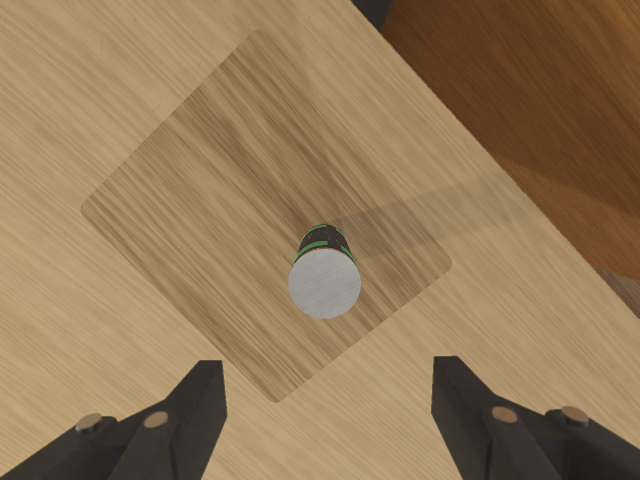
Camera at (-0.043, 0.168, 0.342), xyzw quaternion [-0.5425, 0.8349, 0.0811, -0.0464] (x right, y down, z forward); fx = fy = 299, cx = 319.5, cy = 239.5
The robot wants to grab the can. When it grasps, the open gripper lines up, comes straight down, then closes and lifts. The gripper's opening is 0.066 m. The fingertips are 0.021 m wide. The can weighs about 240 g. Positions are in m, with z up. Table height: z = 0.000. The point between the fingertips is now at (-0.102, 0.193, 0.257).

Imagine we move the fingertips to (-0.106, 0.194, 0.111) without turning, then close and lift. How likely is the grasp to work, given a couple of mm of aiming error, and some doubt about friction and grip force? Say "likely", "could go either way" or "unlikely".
likely

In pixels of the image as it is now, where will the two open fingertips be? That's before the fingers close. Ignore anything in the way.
(284, 270) and (366, 268)

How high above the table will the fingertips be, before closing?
0.111 m
